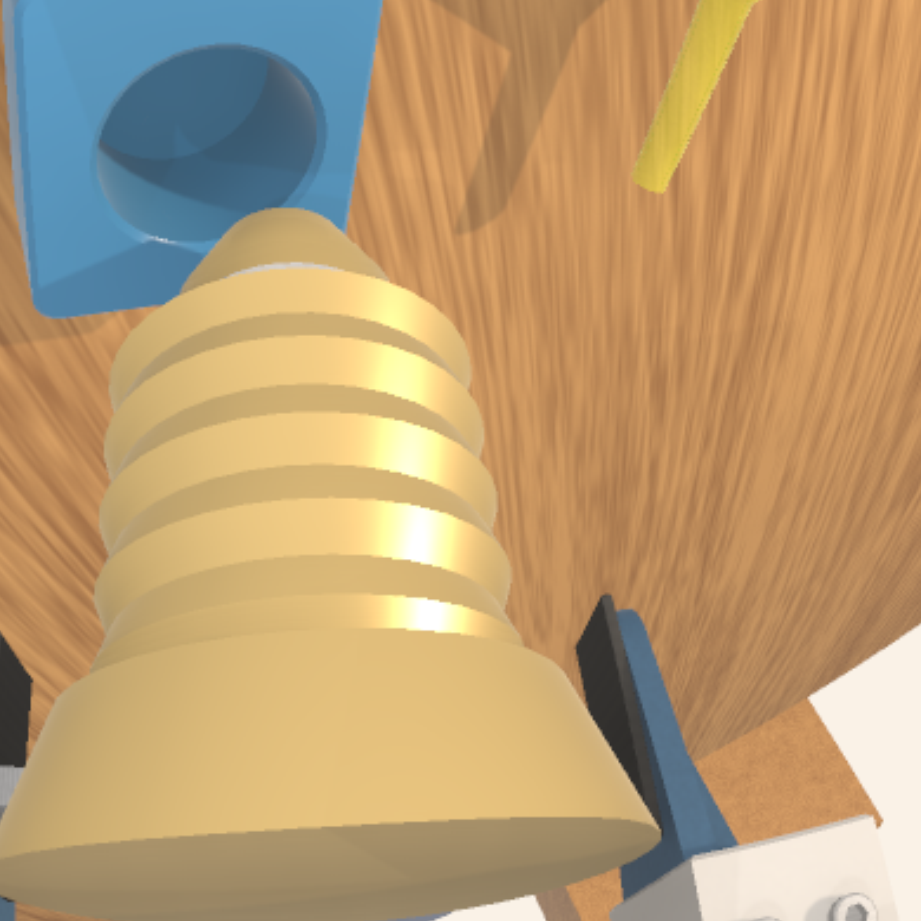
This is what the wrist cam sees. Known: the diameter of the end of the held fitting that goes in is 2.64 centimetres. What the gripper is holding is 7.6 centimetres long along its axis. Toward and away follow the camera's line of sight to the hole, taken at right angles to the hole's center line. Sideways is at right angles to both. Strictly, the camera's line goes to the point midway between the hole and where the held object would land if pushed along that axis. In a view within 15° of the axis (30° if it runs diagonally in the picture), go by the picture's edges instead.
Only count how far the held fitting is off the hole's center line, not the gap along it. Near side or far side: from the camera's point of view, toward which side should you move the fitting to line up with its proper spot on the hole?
Near side

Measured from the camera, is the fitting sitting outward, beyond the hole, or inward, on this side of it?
Outward

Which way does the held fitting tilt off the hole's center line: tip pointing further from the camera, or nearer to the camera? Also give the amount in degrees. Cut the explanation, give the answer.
0 deg

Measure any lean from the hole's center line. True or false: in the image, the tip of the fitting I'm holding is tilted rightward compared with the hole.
True

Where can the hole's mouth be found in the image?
(211, 154)

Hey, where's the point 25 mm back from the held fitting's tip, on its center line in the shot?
(292, 415)

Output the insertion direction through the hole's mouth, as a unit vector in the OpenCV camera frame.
[-0.30, -0.65, 0.70]

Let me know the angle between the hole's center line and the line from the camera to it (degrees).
35 deg

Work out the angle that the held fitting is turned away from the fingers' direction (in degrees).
2 deg

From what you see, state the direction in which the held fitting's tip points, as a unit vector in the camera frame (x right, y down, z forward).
[-0.04, -0.75, 0.66]

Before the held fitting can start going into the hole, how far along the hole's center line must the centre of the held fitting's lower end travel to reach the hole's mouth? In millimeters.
8 mm

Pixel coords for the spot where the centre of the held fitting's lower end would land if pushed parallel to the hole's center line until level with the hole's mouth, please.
(263, 218)
